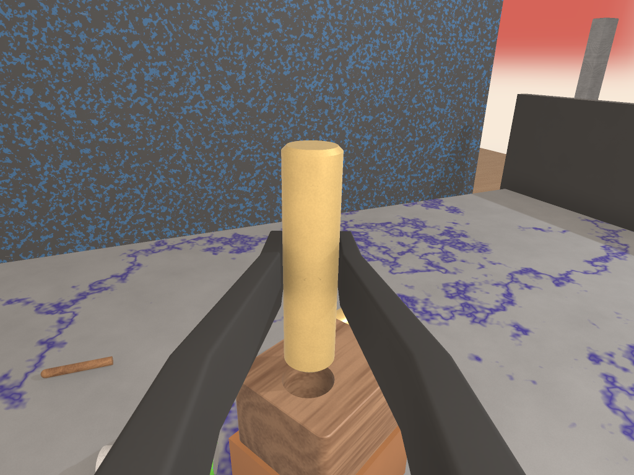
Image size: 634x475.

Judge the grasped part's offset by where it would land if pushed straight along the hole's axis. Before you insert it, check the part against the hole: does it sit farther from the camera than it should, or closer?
Farther
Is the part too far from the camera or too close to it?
Too far from the camera, by 6.1 mm.
